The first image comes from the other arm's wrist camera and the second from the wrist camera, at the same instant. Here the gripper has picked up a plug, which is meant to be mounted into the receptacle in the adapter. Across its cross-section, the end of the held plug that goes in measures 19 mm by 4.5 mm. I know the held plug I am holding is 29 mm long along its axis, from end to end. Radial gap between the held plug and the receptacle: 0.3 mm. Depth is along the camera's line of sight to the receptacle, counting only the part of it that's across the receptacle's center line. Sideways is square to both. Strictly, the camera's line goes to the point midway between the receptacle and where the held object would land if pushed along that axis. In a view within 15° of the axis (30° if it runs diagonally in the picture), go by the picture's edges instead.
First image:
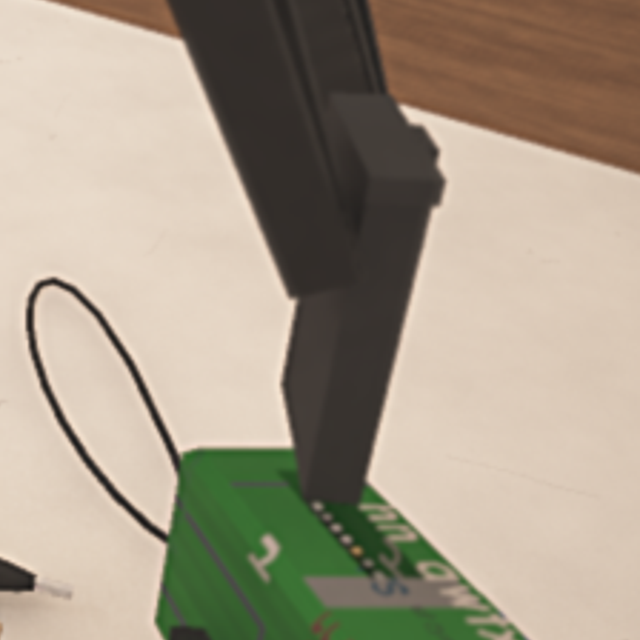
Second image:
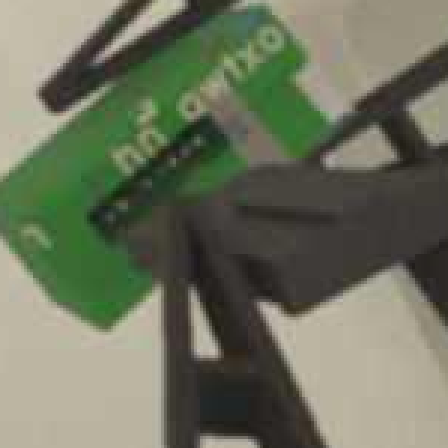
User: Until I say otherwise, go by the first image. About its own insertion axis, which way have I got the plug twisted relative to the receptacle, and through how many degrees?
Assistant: Clockwise, through 16 degrees.
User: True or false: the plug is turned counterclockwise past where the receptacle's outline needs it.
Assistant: False
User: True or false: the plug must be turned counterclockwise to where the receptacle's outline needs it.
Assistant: True
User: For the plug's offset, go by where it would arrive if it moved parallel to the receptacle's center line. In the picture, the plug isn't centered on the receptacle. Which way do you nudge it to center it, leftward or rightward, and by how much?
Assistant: Rightward, 3.7 mm
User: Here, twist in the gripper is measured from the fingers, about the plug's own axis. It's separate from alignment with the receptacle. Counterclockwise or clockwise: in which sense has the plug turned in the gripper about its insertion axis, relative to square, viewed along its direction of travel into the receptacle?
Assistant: Counterclockwise
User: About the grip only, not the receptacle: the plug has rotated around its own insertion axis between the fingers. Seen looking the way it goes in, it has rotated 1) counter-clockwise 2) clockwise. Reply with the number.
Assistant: 1
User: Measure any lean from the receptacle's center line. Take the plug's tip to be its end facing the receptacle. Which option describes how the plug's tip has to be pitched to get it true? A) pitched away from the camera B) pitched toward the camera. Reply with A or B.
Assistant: B
